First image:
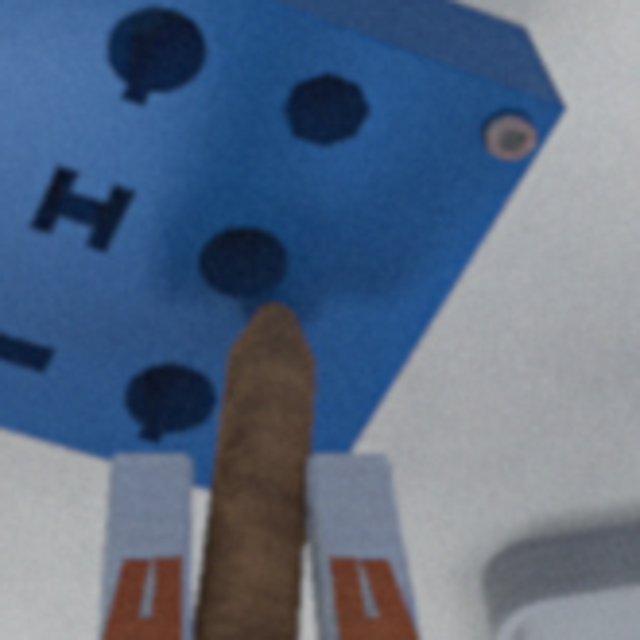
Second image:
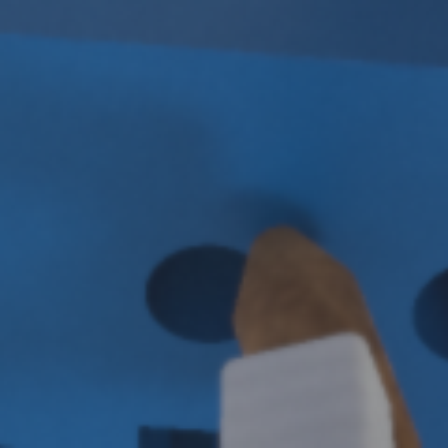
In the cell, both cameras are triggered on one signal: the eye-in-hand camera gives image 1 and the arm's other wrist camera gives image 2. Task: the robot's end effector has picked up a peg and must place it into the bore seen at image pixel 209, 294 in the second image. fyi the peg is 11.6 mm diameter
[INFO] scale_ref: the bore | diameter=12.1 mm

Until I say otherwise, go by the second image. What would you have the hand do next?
Tilt the peg's tail end 15 degrees left and 4 degrees towards the camera, pivoting on its tip. Move the peg 6.1 mm left and 6.8 mm away from the camera. Then guide it straight in.
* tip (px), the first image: (276, 314)
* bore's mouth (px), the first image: (243, 262)
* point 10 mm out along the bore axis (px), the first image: (246, 319)
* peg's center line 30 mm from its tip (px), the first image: (253, 549)
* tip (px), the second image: (275, 246)
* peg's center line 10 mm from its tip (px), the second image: (306, 334)
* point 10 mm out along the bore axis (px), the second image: (205, 381)
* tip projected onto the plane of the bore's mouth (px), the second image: (275, 239)
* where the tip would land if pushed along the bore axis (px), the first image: (276, 309)
